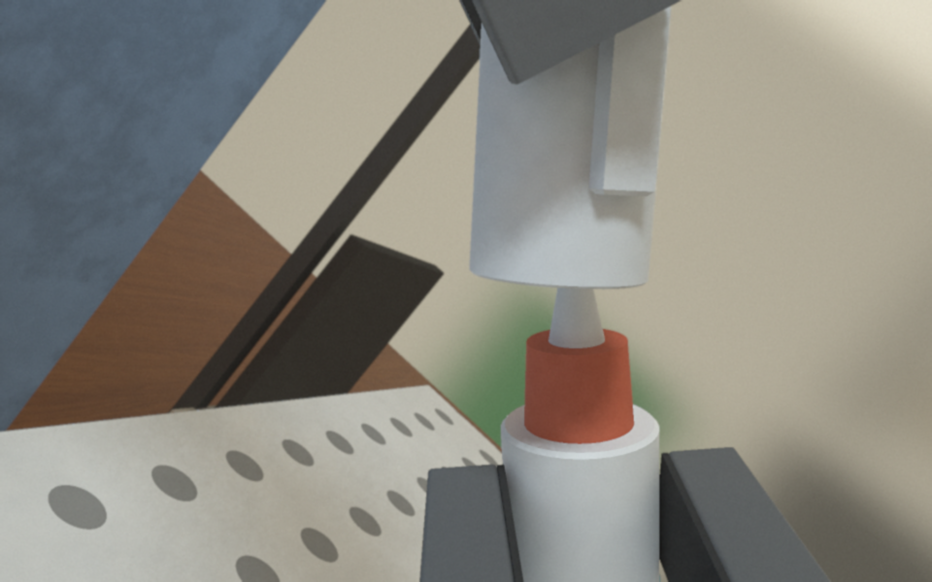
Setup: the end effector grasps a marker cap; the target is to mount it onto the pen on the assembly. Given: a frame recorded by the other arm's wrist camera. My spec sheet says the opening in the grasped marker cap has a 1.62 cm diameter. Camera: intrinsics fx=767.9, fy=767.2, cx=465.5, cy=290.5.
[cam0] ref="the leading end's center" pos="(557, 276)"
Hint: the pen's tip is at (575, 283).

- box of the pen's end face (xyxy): [558, 280, 592, 287]
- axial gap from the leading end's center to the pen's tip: 0.4 cm
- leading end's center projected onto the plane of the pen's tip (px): (558, 314)
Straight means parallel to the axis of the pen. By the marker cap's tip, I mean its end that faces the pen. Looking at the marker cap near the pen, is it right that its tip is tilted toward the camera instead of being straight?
Yes
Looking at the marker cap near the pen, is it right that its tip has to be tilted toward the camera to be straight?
No
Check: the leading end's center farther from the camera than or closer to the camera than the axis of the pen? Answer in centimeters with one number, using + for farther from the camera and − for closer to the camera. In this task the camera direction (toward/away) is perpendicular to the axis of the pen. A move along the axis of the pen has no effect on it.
-1.7
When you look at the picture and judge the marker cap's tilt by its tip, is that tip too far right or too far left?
The tip is too far left.
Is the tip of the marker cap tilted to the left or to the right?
The tip is tilted to the left.
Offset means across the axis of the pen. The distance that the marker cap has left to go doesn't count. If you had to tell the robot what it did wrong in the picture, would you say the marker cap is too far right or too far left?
I'd say it's too far left.
